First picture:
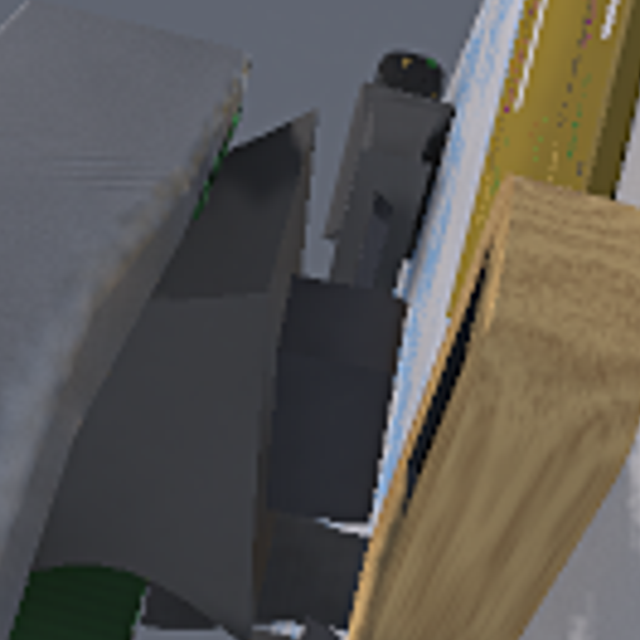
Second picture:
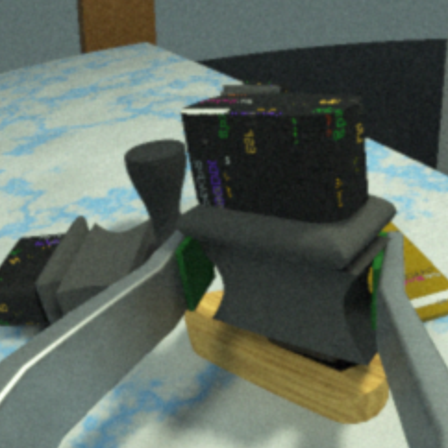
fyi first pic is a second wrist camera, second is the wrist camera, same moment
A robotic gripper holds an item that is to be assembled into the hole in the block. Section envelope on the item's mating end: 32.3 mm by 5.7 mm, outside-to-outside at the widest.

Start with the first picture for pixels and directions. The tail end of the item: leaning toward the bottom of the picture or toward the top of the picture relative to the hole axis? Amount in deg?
down, 3°
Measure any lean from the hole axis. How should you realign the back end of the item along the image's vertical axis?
Tilt it up
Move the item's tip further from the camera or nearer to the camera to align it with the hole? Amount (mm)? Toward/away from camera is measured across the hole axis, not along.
further, 2.9 mm
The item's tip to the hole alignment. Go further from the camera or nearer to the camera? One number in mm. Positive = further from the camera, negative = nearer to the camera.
2.9
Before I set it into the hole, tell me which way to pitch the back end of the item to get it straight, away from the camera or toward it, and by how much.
Toward the camera by 4°
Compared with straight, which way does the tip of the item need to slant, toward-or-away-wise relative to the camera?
Away from the camera
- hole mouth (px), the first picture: (438, 403)
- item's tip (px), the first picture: (386, 431)
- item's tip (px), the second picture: (304, 347)
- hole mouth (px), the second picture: (312, 348)
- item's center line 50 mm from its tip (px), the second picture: (279, 206)
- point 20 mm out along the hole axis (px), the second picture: (308, 301)
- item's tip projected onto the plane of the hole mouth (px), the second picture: (305, 357)
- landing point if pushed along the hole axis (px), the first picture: (432, 442)
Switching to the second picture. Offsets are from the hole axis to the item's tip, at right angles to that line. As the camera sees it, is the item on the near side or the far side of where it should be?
the near side
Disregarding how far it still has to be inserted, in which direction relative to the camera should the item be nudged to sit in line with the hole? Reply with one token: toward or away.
away
